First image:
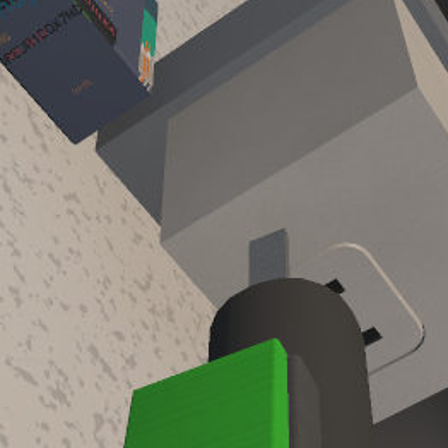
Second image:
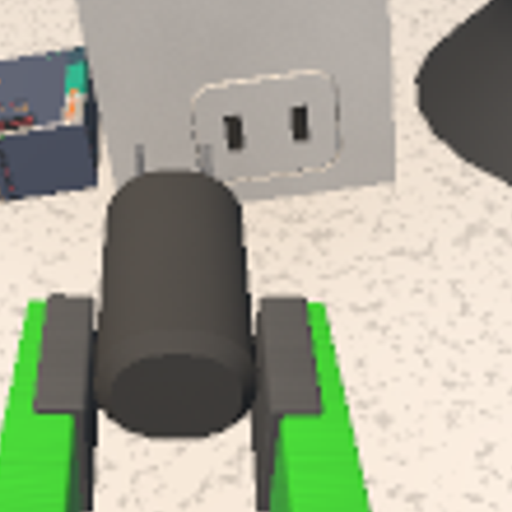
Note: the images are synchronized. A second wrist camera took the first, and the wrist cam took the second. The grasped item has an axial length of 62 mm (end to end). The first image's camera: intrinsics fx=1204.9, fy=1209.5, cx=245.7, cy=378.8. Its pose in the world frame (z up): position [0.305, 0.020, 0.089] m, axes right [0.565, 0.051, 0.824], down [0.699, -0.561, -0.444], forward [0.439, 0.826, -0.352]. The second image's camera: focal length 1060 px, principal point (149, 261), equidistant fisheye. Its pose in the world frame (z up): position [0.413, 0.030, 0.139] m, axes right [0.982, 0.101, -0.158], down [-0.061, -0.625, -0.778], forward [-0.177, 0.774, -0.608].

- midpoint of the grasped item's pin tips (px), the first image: (284, 266)

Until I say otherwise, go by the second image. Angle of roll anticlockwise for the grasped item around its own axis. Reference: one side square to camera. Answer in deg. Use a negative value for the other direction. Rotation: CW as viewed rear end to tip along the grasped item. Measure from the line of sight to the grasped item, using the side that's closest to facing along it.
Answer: -1.6
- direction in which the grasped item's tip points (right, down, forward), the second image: [0.01, -0.63, 0.78]

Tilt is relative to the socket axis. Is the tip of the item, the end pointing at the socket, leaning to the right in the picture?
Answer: Yes

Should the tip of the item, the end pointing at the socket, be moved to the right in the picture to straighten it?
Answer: No
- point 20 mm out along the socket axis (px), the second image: (279, 186)
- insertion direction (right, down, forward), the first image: [-0.02, -0.64, 0.77]
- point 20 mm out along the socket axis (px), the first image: (350, 392)

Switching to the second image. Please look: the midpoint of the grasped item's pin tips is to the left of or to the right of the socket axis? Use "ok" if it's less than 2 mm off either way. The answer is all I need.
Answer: left

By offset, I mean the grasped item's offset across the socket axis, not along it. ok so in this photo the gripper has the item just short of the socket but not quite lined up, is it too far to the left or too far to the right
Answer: too far to the left
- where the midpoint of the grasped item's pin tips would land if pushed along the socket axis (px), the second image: (172, 142)
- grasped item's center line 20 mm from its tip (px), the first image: (286, 339)
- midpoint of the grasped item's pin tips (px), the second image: (173, 157)
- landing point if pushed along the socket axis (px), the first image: (283, 247)
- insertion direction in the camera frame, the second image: [-0.02, -0.61, 0.79]

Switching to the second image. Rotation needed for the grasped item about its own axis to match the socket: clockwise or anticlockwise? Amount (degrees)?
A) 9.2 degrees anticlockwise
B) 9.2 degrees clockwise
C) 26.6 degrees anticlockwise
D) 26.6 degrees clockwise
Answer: A

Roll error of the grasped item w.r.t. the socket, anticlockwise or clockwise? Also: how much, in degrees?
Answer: clockwise, 9.2 degrees

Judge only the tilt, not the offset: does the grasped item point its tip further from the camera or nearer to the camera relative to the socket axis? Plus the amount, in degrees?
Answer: nearer, 0.7 degrees
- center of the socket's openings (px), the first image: (340, 319)
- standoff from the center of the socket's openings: 5.6 mm
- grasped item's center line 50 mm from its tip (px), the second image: (175, 339)
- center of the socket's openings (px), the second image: (267, 128)
